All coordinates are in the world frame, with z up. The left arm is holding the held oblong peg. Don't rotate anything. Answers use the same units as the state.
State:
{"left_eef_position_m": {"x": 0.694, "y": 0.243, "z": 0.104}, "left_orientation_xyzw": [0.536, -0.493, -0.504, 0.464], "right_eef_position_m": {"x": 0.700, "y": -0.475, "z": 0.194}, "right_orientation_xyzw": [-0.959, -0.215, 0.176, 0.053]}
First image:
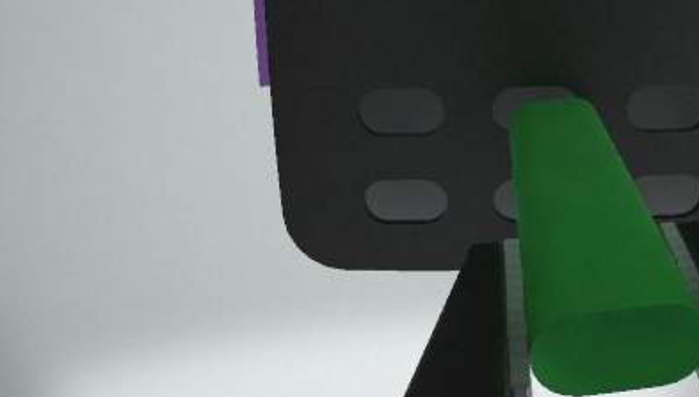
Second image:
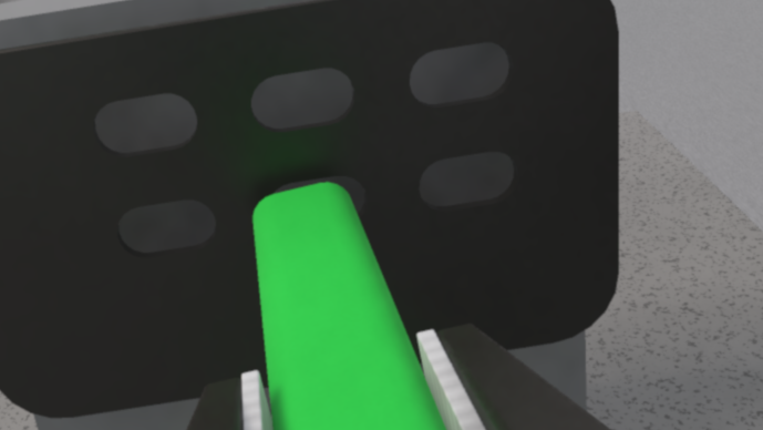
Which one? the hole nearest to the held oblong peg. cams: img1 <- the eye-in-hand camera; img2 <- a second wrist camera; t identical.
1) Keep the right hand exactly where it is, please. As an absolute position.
{"x": 0.700, "y": -0.475, "z": 0.194}

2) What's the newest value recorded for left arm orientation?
[0.536, -0.493, -0.504, 0.464]
